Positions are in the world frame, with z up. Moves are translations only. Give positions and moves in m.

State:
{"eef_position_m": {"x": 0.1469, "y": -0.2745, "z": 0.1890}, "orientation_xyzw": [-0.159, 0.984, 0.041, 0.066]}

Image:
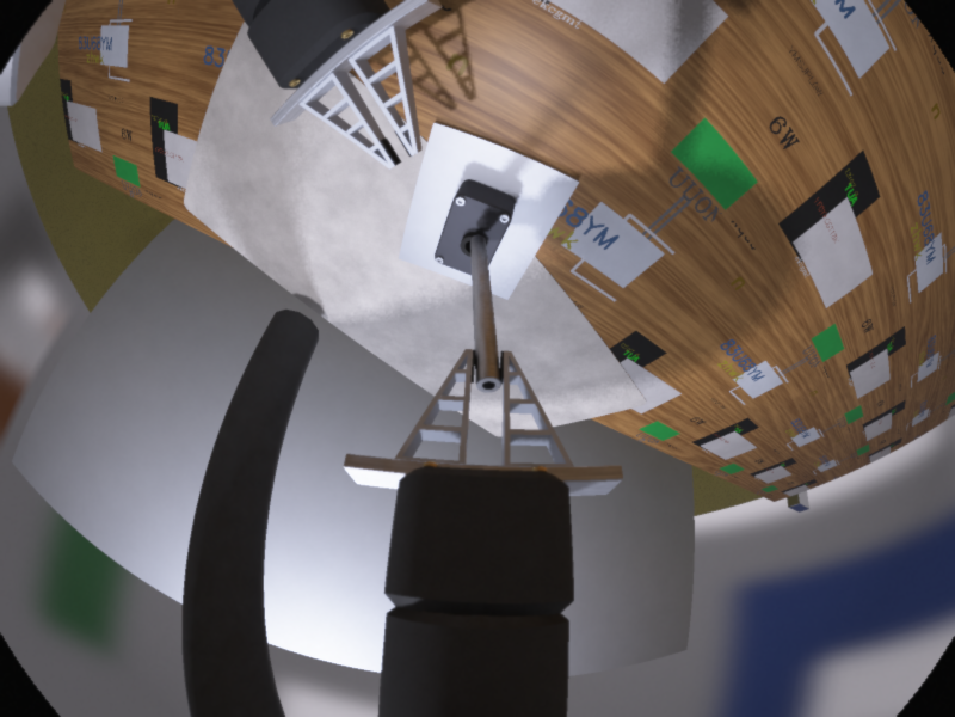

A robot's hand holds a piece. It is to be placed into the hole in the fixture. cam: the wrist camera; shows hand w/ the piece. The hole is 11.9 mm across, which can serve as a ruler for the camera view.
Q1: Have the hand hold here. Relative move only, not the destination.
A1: {"x": 0.0000, "y": 0.0000, "z": 0.0000}
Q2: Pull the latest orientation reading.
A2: [-0.159, 0.984, 0.041, 0.066]
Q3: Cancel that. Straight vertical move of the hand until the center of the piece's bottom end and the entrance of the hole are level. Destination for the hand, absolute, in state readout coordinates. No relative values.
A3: {"x": 0.1469, "y": -0.2745, "z": 0.1838}
